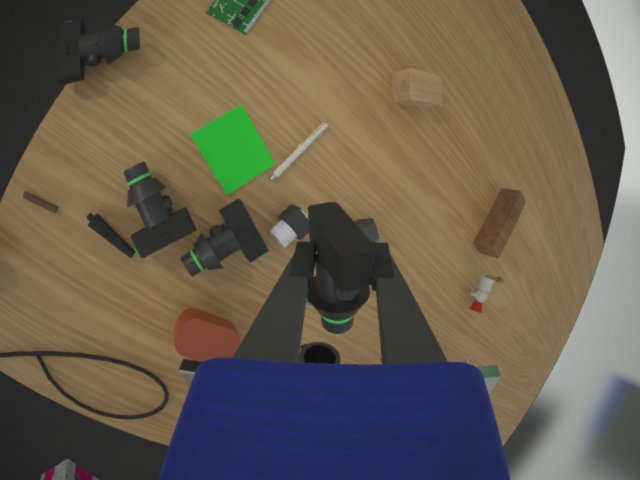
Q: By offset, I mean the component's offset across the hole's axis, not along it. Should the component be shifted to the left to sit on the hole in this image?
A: Yes

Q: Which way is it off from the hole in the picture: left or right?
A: Right

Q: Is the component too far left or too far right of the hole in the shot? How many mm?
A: Right, 6.9 mm

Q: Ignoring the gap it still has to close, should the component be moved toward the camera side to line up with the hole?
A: Yes

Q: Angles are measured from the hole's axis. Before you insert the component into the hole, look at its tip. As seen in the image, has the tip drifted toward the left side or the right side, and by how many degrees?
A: The right side, 7 degrees

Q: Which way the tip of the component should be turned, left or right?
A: It should be turned to the left.
